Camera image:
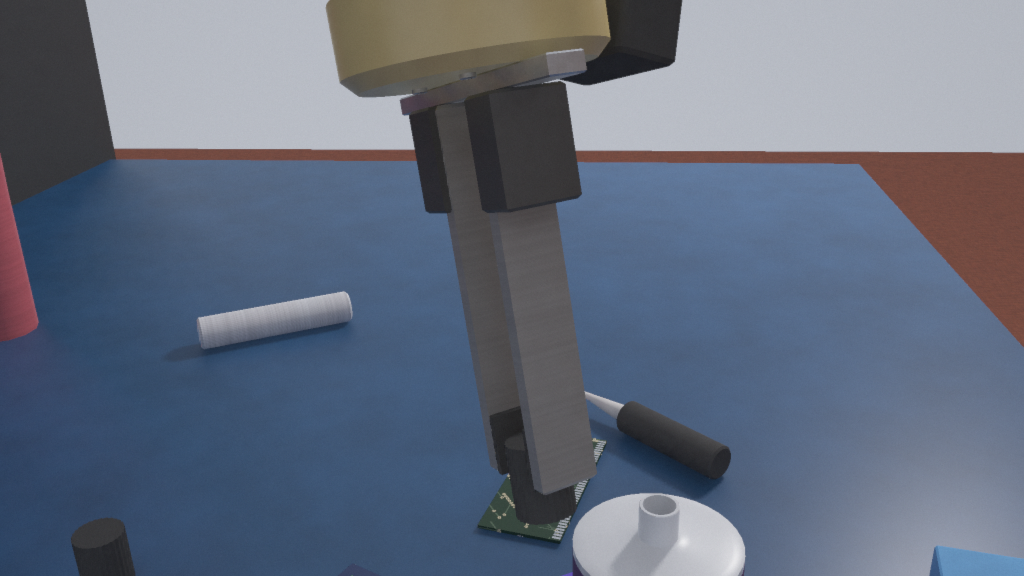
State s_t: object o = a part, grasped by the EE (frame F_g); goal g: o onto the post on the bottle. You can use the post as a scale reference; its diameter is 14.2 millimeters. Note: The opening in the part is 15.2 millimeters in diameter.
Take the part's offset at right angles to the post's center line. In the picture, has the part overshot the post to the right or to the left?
It has overshot to the left.
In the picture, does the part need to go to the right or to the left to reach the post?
It needs to go to the right.
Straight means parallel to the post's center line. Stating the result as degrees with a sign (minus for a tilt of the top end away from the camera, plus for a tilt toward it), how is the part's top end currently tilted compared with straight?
-12°
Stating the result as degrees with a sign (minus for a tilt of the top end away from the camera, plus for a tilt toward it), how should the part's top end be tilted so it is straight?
+12°
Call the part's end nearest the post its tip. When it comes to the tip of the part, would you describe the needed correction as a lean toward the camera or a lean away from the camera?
Away
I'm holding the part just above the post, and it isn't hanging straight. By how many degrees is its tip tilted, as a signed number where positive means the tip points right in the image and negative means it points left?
9°
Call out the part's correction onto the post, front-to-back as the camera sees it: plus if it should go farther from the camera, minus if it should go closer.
+22.7 mm
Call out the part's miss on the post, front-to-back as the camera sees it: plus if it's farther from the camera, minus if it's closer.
-22.7 mm
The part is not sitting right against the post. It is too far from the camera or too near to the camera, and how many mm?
Too near to the camera, by 22.7 mm.
